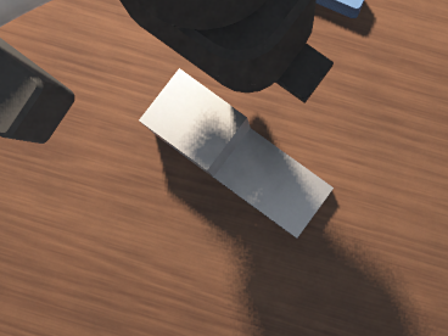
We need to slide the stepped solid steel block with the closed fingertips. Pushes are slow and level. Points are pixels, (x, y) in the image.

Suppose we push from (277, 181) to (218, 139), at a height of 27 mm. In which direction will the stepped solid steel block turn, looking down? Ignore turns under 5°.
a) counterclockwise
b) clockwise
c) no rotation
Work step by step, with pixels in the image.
In the image, it goes mostly left.
The center of mass is at (218, 141). Projected to the push's height, it's at (216, 137).
The push's line passes through the center of mass.
Pushing left, through the center of mass, slides it with almost no turn.
Answer: c
